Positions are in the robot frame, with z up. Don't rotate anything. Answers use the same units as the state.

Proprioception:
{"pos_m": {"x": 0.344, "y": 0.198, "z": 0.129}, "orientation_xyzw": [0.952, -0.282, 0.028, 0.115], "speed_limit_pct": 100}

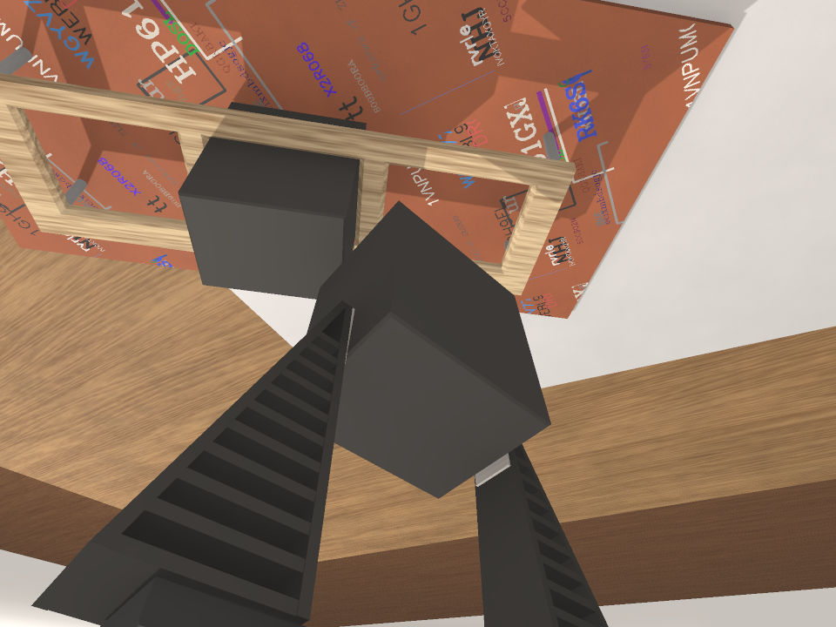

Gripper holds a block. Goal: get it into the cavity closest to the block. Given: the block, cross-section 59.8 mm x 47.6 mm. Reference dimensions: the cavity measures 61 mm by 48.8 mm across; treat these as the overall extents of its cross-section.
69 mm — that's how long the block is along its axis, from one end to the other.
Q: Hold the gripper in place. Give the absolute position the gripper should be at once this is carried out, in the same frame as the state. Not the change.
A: {"x": 0.344, "y": 0.198, "z": 0.129}

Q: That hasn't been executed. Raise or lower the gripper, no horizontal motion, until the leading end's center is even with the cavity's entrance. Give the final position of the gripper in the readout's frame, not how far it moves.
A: {"x": 0.344, "y": 0.198, "z": 0.085}
